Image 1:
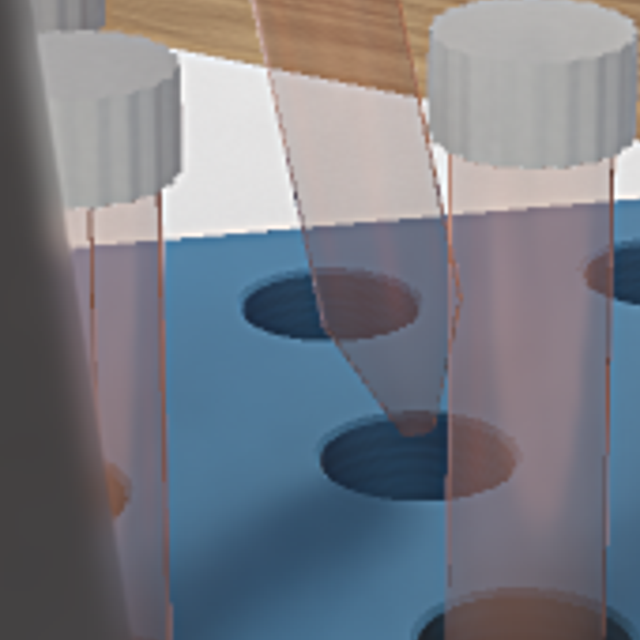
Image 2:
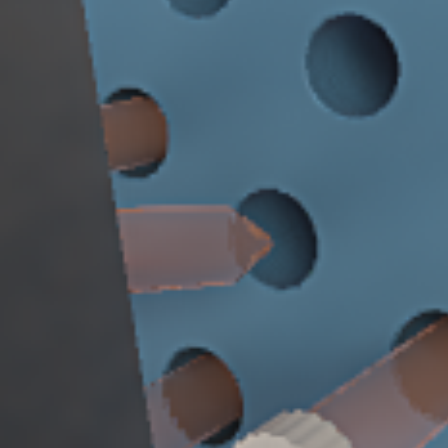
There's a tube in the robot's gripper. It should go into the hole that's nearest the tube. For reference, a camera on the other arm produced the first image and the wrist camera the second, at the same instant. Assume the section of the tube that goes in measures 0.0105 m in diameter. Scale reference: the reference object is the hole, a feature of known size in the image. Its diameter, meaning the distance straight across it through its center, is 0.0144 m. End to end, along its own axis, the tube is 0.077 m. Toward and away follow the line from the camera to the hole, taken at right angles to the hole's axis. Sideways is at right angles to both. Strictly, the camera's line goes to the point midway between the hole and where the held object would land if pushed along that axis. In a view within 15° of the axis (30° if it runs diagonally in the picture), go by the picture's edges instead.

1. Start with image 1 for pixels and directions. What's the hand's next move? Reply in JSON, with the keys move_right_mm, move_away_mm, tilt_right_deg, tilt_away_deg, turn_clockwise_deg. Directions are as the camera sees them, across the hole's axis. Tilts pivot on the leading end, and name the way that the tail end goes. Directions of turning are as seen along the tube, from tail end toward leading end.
{"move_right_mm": 0.0, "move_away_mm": 0.0, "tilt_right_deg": 11, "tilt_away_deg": -3, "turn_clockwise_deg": 0}
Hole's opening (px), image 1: [417, 454]
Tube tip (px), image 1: [417, 428]
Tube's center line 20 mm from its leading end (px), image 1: [363, 174]
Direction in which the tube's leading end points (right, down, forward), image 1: [0.21, 0.95, 0.23]
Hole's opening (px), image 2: [272, 239]
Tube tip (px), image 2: [264, 242]
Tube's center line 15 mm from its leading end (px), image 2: [195, 246]
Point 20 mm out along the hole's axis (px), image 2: [193, 273]
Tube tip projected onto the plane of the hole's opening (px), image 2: [272, 239]
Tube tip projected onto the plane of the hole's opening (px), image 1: [417, 454]
